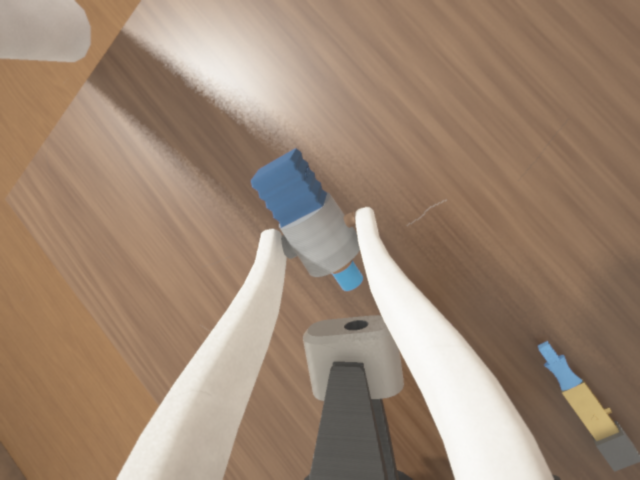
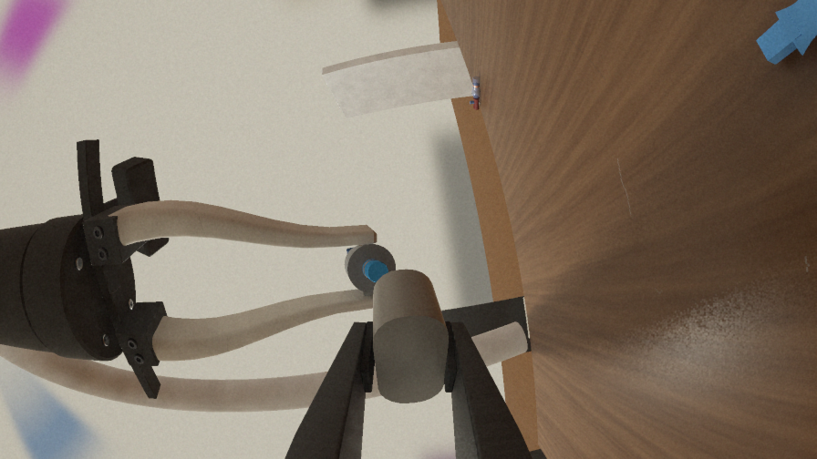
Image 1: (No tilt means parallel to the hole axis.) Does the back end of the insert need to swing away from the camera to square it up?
Yes
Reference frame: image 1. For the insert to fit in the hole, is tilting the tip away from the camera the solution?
No
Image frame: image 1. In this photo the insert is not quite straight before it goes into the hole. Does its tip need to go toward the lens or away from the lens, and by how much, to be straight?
Toward the lens, 11°
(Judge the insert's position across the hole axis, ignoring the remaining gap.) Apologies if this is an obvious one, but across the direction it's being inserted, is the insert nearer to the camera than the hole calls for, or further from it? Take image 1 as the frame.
nearer
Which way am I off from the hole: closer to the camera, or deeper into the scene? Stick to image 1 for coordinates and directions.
Closer to the camera.
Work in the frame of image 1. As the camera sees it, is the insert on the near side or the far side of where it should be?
the near side
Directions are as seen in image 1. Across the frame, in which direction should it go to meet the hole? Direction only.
left
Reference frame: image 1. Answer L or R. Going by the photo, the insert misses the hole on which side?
R
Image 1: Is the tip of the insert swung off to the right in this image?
Yes.
